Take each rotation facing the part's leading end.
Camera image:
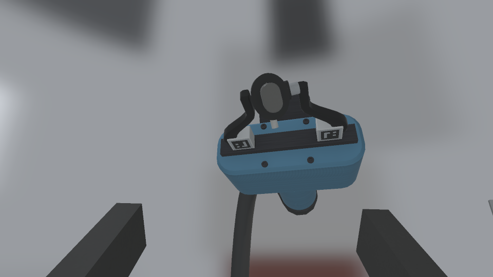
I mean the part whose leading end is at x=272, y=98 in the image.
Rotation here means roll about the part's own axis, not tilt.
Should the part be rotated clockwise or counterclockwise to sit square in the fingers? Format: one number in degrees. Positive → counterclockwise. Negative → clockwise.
-6

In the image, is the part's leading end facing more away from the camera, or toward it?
toward
